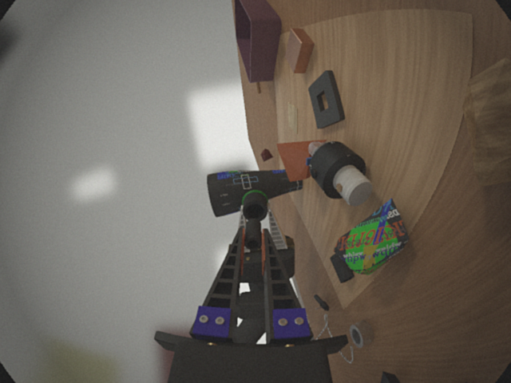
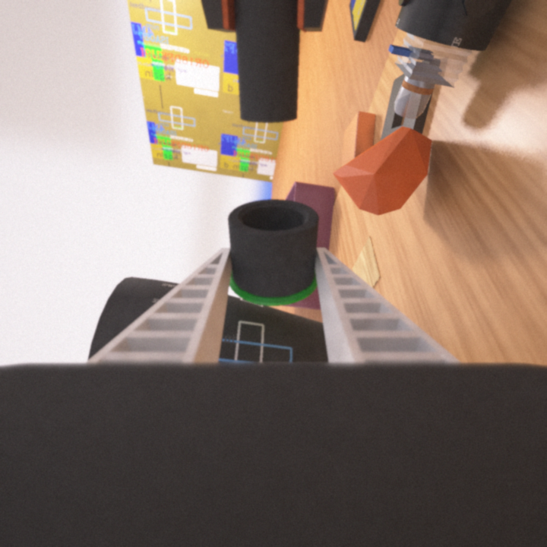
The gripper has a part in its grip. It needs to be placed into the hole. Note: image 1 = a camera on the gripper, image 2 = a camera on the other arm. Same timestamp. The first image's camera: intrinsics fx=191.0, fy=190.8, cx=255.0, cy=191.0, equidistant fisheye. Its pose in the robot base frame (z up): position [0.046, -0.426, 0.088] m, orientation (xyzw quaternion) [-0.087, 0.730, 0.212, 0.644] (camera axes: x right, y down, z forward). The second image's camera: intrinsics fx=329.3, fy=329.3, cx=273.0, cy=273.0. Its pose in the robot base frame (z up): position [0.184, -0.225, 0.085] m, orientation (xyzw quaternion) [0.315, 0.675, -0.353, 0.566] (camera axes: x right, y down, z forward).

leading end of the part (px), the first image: (253, 225)
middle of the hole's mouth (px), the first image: (255, 212)
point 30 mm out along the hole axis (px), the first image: (254, 228)
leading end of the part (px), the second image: (268, 117)
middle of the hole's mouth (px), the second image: (273, 215)
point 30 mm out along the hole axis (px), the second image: (273, 105)
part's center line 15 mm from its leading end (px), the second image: (268, 49)
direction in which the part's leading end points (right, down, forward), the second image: [0.00, 0.83, 0.56]
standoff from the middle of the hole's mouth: 27 mm
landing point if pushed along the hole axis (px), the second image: (269, 212)
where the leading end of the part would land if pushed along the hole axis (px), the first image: (253, 210)

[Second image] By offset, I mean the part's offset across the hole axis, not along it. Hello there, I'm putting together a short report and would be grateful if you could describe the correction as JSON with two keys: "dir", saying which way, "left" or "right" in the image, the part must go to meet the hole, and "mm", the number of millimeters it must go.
{"dir": "right", "mm": 1}

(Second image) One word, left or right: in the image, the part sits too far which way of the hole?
left
